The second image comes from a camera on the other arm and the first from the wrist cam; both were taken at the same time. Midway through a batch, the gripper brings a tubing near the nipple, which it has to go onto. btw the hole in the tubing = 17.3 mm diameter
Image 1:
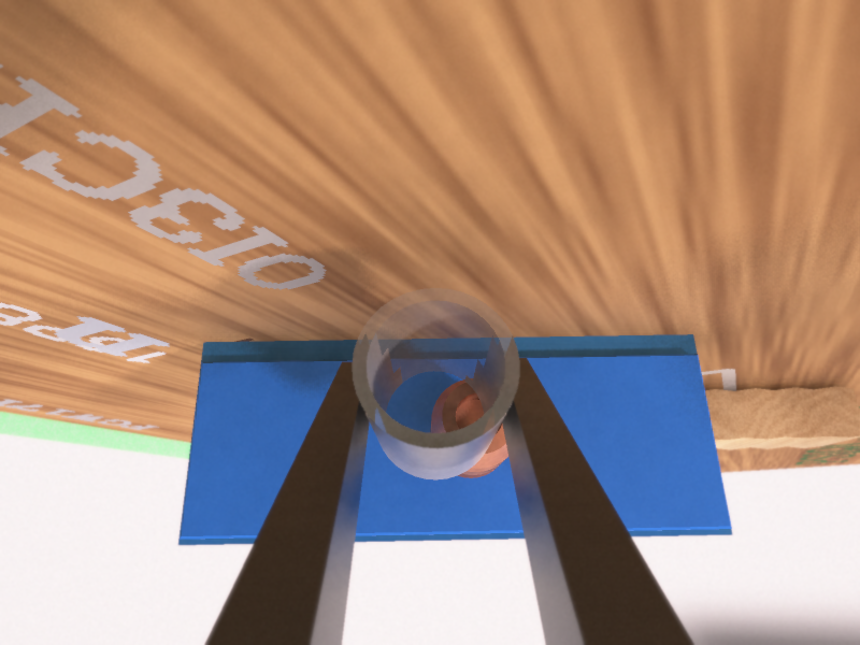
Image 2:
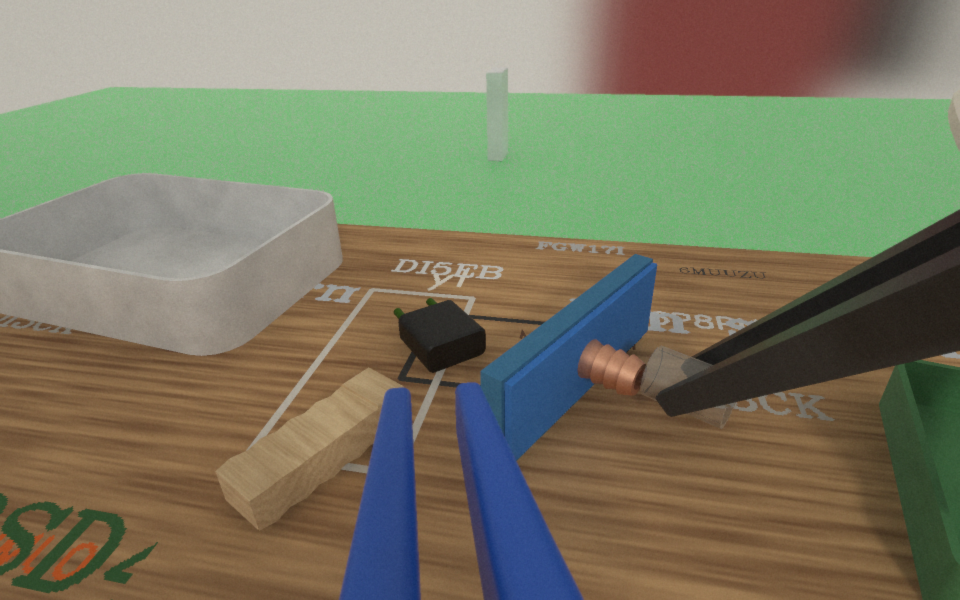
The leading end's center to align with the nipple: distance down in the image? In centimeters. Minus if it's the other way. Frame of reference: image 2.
+0.53
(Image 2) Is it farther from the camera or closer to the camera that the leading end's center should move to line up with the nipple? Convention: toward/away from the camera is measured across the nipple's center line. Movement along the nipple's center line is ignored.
closer
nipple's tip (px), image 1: x=479, y=416
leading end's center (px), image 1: x=434, y=418
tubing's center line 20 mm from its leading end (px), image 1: x=435, y=387
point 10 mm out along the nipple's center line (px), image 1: x=485, y=403
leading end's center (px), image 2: x=651, y=370
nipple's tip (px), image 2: x=639, y=379
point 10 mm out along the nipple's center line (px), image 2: x=663, y=389
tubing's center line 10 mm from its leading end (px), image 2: x=676, y=380
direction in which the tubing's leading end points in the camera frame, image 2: [-0.78, -0.32, 0.54]
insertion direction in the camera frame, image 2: [-0.77, -0.31, 0.56]
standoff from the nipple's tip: 0.14 cm
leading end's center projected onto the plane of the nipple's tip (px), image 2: x=648, y=368
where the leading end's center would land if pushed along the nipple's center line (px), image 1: x=434, y=420
